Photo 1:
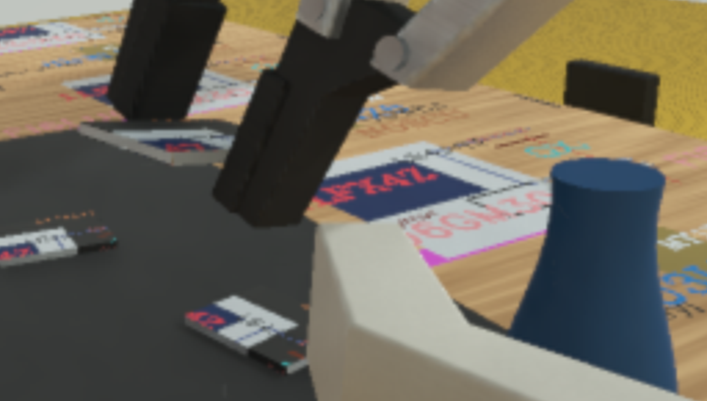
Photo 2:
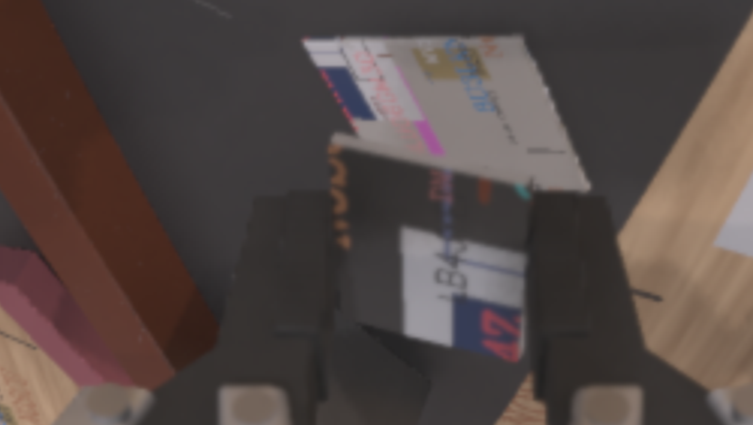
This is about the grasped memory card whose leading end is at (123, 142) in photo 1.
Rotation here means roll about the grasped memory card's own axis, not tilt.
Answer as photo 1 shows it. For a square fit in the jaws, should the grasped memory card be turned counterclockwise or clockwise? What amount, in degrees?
18° clockwise

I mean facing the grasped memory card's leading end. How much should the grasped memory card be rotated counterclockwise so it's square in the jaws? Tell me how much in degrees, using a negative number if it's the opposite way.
-18

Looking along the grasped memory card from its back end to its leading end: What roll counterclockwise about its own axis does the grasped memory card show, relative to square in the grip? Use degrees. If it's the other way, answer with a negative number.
-18

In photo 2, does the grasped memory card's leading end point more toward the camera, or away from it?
Away

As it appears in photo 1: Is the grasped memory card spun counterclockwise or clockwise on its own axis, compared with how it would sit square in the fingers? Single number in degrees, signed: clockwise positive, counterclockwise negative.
-18
